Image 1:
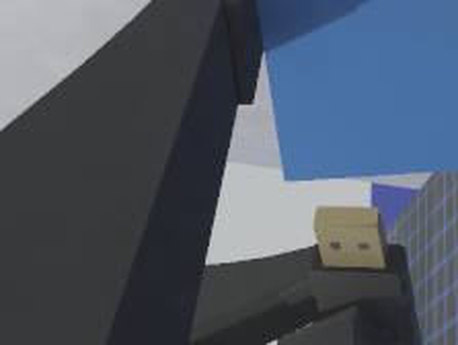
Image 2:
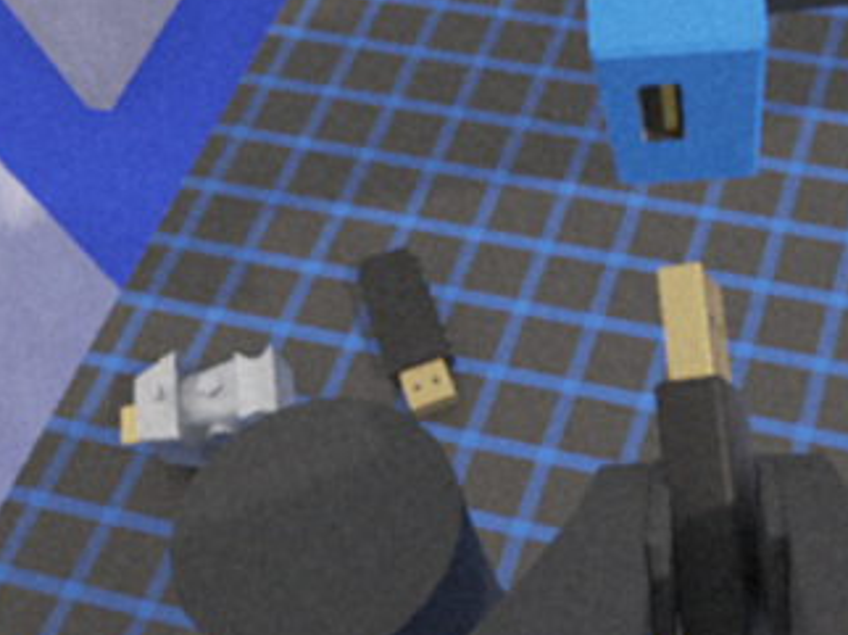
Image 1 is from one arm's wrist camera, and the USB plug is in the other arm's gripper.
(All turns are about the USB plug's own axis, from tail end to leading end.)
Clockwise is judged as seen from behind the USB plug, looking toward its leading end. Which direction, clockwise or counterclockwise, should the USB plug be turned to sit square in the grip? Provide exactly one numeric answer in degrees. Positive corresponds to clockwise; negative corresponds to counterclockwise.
10
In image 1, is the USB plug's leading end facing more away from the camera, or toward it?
toward
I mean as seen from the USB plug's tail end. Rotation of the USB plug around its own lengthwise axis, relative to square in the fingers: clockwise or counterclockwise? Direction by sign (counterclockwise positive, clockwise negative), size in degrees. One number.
10
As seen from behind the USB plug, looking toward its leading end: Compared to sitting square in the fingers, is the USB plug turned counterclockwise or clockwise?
counterclockwise
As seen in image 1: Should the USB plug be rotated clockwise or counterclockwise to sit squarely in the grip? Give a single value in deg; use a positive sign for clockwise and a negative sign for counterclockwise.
-10
